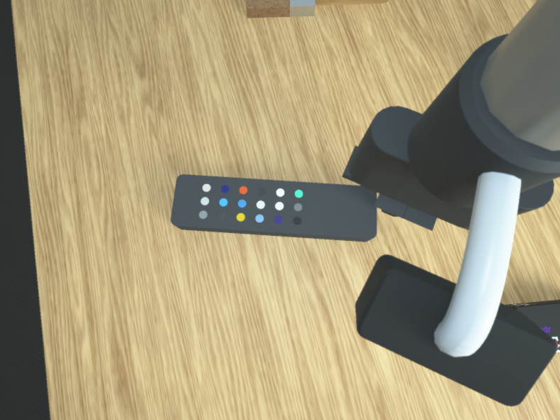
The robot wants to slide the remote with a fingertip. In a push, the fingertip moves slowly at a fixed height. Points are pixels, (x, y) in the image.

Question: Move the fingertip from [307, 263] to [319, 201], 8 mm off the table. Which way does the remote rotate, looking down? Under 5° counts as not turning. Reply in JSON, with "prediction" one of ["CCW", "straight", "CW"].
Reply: {"prediction": "CCW"}
